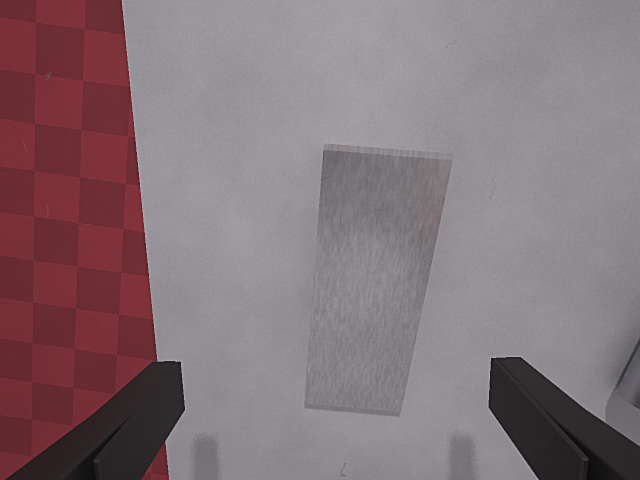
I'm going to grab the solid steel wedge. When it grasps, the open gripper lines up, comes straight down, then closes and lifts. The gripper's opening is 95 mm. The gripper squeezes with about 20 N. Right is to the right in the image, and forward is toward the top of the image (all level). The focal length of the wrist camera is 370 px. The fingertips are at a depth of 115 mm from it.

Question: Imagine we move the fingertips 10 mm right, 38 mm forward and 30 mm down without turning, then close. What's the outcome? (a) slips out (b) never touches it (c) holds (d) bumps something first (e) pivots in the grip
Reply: c

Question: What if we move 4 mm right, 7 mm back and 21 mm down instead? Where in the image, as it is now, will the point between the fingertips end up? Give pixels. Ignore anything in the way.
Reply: (344, 369)

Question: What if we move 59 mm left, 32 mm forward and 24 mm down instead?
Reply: (170, 265)
